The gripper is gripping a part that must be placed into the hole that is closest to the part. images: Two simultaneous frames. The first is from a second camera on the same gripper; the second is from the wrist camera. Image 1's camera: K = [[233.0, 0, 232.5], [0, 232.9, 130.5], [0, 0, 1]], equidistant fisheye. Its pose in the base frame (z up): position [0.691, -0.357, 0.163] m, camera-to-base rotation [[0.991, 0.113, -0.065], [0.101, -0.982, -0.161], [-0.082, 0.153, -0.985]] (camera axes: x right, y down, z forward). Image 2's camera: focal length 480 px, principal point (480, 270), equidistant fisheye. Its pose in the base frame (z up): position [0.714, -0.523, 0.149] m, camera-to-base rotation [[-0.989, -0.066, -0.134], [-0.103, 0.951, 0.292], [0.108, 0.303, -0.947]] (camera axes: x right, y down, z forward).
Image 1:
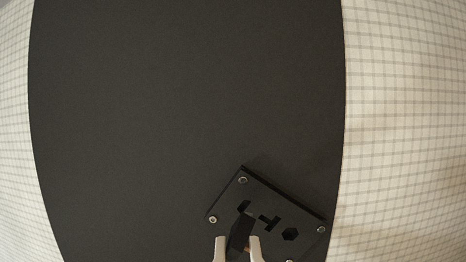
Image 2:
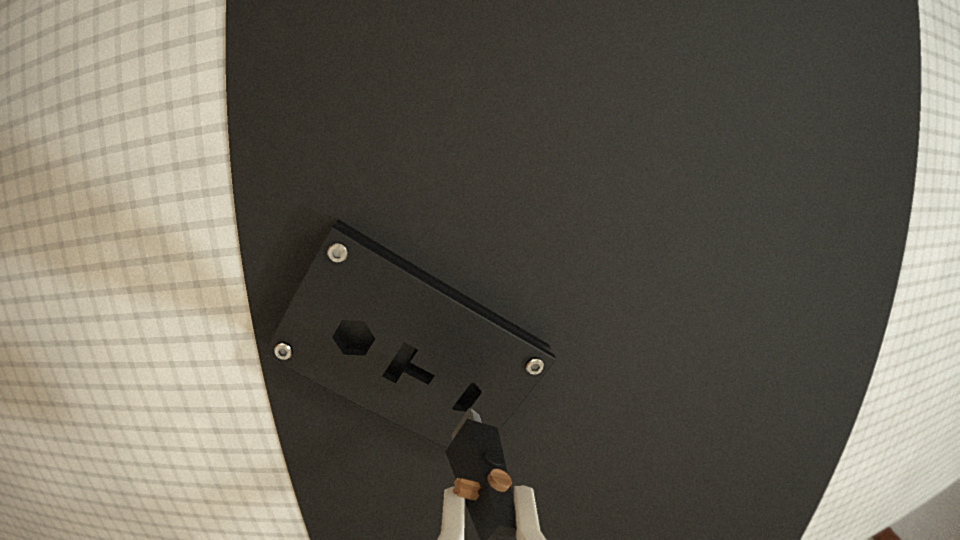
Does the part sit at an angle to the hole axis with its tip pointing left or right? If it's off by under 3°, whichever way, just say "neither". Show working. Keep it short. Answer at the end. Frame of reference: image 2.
Tip at (466, 423)
30 mm back along its center line: (487, 494)
If it were straight, that would be at (476, 489)
The difference has a component of 10.7 px right
At about 3.86 px/mm, that's 10.7 / 3.86 = 2.8 mm
Its rear end leans asin(2.8 / 30) = 5° that way, so its tip points left
Answer: Left

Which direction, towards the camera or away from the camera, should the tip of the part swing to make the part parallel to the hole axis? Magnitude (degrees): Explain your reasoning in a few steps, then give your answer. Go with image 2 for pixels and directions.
If it were straight, the part would be seen about 36° from end-on
It's seen about 42° from end-on
Its rear end leans 42 - 36 = 6° away from the camera, so its tip points towards the camera
Answer: Away, 6°

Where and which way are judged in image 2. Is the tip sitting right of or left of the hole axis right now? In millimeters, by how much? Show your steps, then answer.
Tip at (466, 423), hole at (468, 398)
Gap along the axis ≈ 15.6 mm
Pushed straight in, it lands at (462, 396)
Its miss has a component of 5.3 px left
Scale that way ≈ 2.96 px/mm
Offset = 5.3 / 2.96 = 1.8 mm
Answer: Left, 1.8 mm

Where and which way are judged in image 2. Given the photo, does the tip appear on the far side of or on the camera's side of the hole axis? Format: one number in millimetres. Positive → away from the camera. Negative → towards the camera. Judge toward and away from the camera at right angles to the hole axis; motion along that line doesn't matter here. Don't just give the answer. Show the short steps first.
Image 2: tip at (466, 423), hole at (468, 398)
Image 1: tip at (245, 218), hole at (243, 206)
Let g be the gap along the axis, d the offset away from image 2's camera, and s the offset to the right in image 2
s ≈ -1.8 mm
In image 2 it looks 7.4 mm out along the axis: 0.55 g + 0.83 d + 0.01 s = 7.4
In image 1 it looks 8.1 mm out along the axis: 0.46 g - 0.87 d + 0.16 s = 8.1
Solving: g = 15.6 mm, d = -1.4 mm
Answer: -1.4

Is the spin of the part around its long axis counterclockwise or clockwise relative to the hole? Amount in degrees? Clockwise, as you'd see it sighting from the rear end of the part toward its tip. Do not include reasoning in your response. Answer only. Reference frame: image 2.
Counterclockwise, 5°

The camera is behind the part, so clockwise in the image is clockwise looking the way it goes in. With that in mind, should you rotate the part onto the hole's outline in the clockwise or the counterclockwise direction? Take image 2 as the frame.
Rotate it in the clockwise direction.
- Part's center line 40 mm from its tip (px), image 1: (234, 250)
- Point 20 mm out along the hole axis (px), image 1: (242, 220)
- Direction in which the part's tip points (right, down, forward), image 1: [0.18, -0.07, 0.98]
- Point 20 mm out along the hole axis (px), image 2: (473, 434)
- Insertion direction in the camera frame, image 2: [-0.11, -0.30, 0.95]
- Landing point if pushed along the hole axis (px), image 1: (246, 207)

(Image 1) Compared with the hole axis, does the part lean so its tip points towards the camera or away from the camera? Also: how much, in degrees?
Away, 5°

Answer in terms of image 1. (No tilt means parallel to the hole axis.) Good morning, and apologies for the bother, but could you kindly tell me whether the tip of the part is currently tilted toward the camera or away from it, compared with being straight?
Away
